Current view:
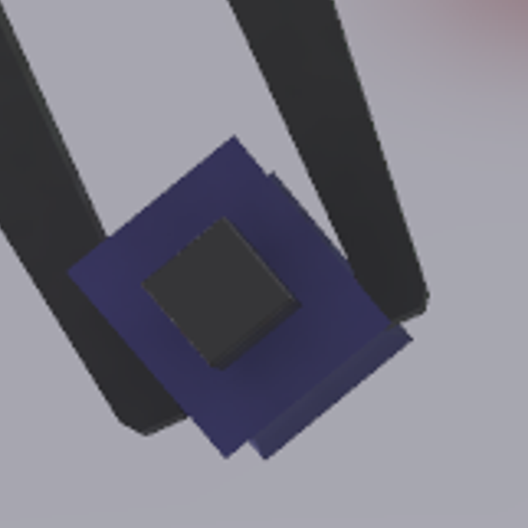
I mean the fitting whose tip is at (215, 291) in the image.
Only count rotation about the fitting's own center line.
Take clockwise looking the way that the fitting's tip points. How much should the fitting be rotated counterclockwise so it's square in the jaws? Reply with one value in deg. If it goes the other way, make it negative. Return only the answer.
+15
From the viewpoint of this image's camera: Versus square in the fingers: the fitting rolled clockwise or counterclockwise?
Counterclockwise
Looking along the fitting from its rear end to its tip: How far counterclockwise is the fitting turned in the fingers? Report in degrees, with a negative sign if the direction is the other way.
-15
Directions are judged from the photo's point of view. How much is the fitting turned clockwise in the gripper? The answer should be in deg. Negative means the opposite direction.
-15
